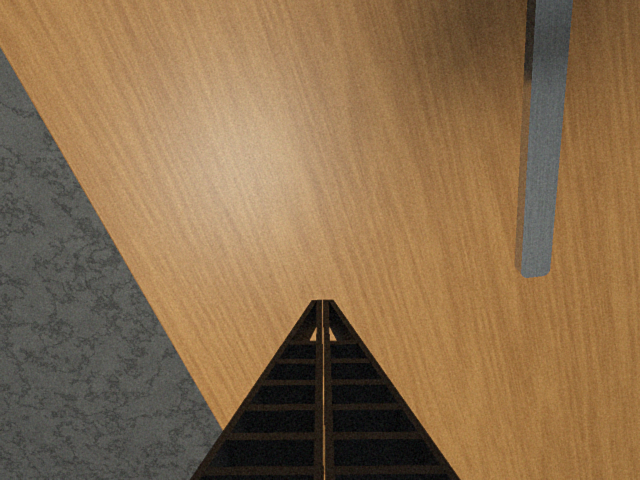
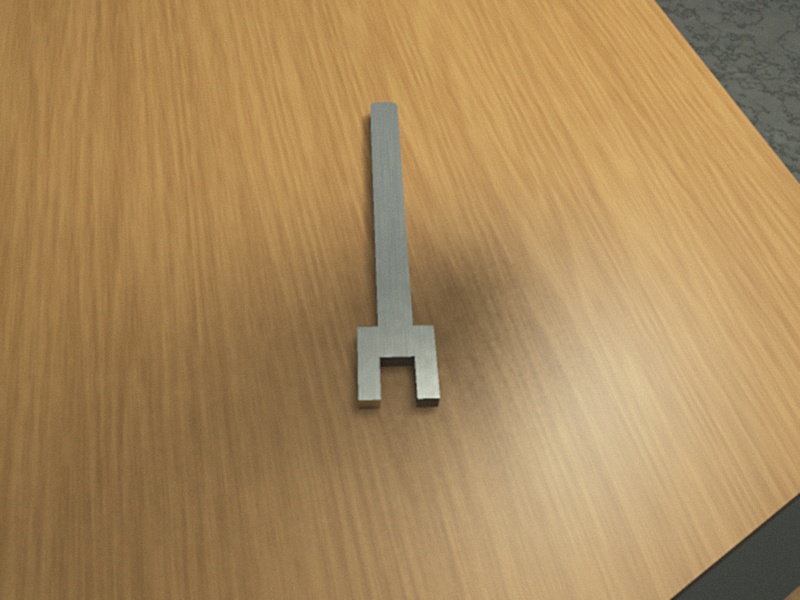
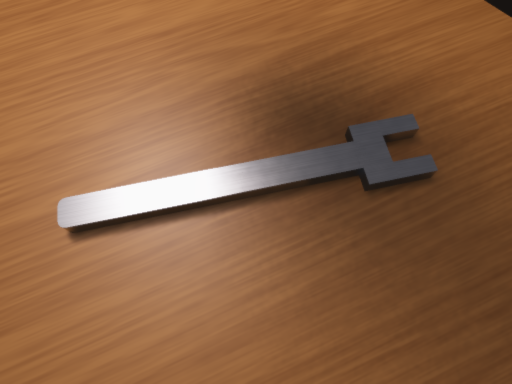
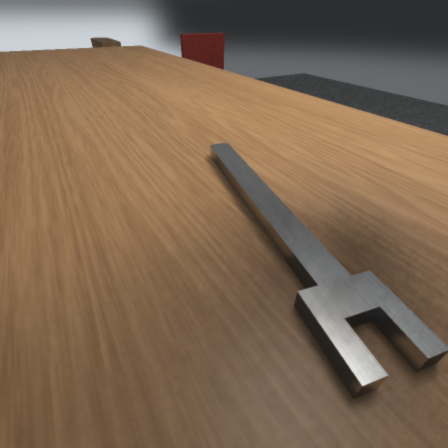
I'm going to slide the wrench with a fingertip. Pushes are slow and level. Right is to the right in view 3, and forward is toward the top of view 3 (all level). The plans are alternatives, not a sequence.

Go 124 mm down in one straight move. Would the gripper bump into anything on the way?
No.

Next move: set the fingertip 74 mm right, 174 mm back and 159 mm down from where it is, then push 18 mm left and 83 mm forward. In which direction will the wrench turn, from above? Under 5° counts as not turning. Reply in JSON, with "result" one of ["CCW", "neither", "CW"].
{"result": "CW"}

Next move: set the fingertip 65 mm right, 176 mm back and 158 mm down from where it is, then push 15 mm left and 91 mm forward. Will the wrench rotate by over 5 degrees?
Yes

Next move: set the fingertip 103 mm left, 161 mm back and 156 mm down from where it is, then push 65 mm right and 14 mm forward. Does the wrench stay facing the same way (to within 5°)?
Yes.

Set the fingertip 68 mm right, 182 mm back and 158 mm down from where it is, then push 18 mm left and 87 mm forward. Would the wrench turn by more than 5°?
Yes.

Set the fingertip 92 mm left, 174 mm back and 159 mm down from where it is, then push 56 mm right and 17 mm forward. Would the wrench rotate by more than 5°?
No.

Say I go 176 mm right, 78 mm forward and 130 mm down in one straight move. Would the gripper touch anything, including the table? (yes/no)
no

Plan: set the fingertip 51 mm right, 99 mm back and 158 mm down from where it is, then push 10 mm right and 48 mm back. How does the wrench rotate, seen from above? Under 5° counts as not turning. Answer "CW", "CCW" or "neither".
CCW

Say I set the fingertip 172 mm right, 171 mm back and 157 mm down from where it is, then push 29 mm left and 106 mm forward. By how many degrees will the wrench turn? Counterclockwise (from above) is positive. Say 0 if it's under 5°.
27

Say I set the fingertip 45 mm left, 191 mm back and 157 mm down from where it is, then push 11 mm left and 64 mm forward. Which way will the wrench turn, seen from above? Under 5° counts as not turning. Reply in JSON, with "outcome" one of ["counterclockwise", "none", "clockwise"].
{"outcome": "clockwise"}

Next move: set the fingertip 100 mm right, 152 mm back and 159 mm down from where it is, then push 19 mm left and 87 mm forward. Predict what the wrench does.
It slides, and turns counterclockwise by about 30° (seen from above).

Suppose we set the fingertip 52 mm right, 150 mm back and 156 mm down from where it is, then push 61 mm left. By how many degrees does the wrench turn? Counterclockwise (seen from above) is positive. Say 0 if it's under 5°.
0

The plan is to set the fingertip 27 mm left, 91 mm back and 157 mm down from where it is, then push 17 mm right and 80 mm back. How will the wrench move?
It slides, and turns counterclockwise by about 15° (seen from above).

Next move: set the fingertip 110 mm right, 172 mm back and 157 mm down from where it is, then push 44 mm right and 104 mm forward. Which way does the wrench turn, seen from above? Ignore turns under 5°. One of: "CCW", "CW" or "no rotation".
CCW

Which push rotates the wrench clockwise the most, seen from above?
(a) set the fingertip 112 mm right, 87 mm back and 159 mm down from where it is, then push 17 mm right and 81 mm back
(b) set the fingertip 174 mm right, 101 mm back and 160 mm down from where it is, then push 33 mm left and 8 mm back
(a)
